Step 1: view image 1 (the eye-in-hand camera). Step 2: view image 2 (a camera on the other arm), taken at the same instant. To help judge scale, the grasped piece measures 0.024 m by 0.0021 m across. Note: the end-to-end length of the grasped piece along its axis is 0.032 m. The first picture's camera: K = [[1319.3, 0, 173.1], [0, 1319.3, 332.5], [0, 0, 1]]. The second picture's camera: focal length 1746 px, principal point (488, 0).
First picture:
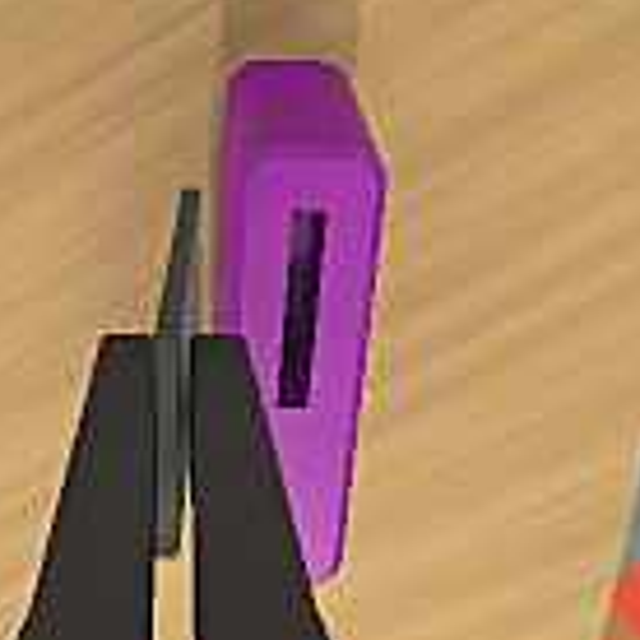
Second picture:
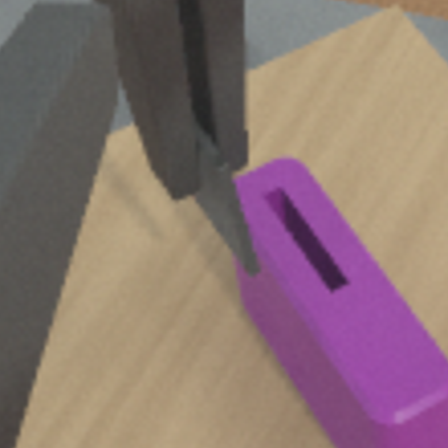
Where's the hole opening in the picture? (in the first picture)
(300, 312)
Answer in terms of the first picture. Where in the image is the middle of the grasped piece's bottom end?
(191, 289)
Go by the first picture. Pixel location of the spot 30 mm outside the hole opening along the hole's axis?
(327, 453)
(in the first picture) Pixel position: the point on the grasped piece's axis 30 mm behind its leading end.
(168, 440)
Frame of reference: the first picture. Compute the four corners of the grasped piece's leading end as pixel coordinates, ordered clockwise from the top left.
(182, 187), (202, 188), (200, 382), (181, 382)
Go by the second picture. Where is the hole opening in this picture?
(305, 238)
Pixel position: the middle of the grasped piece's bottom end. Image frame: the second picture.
(222, 228)
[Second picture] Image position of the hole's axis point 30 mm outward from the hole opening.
(290, 129)
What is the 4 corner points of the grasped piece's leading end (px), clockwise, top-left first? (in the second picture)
(184, 186), (194, 180), (261, 272), (250, 278)
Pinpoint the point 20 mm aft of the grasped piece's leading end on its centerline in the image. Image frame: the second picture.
(201, 162)
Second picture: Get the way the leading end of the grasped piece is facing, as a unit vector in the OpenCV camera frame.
[0.06, 0.65, 0.76]
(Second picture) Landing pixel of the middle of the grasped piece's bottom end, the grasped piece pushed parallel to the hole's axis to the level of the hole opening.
(225, 249)
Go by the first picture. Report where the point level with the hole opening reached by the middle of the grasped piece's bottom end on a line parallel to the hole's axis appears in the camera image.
(190, 265)
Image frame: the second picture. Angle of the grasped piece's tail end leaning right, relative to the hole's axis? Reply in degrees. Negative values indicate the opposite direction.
-4
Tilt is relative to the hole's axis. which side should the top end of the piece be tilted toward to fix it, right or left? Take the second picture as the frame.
right
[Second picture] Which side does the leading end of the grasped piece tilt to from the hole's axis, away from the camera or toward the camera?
Away
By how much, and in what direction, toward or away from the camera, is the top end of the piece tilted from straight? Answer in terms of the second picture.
3° toward the camera
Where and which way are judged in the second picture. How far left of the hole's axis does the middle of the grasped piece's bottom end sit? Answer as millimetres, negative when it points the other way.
+14.1
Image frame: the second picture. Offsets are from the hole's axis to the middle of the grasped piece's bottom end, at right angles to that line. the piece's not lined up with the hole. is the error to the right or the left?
to the left
